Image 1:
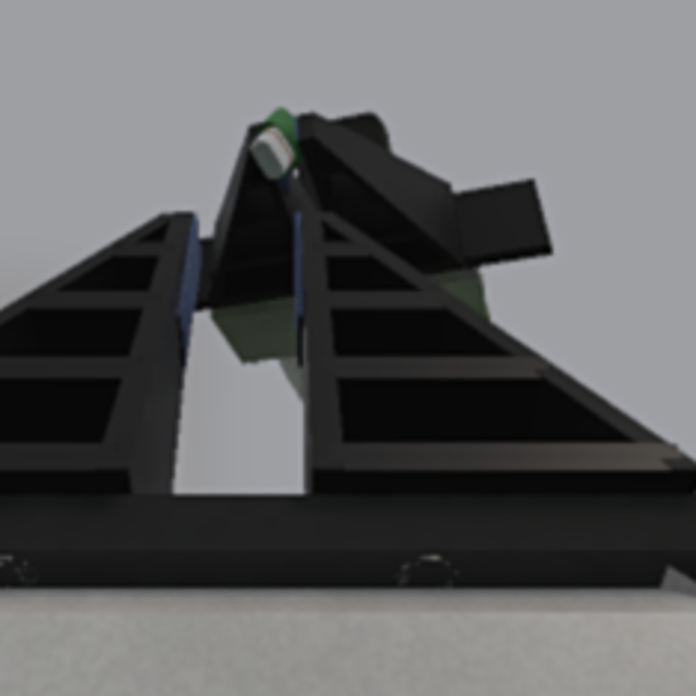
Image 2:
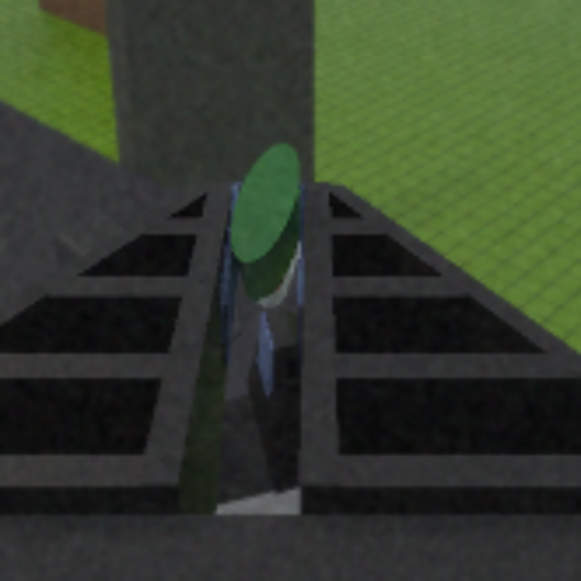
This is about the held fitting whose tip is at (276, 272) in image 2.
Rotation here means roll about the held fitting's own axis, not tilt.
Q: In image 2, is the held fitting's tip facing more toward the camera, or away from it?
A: Away

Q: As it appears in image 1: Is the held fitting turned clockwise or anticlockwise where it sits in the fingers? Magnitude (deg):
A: Anticlockwise, 19 degrees

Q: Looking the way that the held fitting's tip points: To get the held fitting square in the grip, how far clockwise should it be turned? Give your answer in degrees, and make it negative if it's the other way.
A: -19

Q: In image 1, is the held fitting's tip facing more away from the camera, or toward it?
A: Toward
